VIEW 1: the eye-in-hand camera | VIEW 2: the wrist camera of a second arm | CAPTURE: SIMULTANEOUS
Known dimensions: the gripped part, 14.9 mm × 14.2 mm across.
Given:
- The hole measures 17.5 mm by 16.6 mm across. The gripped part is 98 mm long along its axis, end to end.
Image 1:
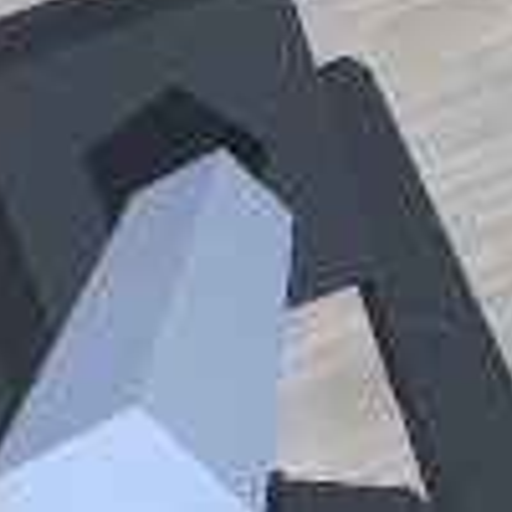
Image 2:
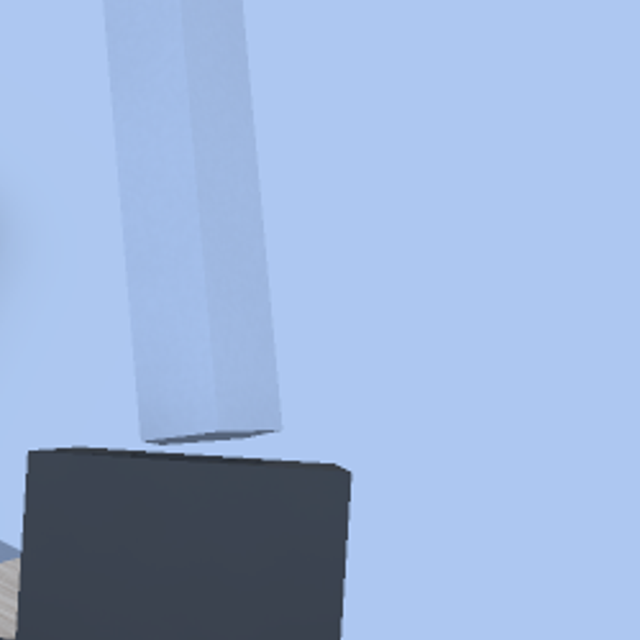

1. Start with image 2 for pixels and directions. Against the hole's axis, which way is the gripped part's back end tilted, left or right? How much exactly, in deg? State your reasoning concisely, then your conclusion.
Tip at (209, 437)
30 mm back along its center line: (184, 160)
If it were straight, that would be at (228, 154)
The difference has a component of 43.2 px left
At about 9.39 px/mm, that's 43.2 / 9.39 = 4.6 mm
Its back end leans asin(4.6 / 30) = 9° that way, so its tip points right
Final answer: 9° left
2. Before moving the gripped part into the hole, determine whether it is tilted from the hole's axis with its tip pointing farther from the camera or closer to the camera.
closer
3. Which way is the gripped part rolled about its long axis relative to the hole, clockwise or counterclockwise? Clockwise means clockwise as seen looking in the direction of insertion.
clockwise
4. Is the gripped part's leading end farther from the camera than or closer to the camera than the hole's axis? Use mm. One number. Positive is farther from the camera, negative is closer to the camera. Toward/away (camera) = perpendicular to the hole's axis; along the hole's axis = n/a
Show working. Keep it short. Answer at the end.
Tip at (209, 437), hole at (199, 457)
Gap along the axis ≈ 2.4 mm
Pushed straight in, it lands at (208, 459)
Its miss has a component of 1.2 px closer to the camera
Scale that way ≈ 0.25 px/mm
Offset = 1.2 / 0.25 = 4.8 mm
Final answer: -4.8
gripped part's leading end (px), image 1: (210, 230)
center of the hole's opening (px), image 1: (177, 181)
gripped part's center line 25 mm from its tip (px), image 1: (195, 281)
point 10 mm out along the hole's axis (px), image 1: (189, 199)
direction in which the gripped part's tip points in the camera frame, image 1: [-0.01, -0.09, 1.00]
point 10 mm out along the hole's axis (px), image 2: (205, 367)
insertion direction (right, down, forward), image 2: [-0.07, 1.00, 0.00]
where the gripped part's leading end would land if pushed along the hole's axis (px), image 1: (207, 225)
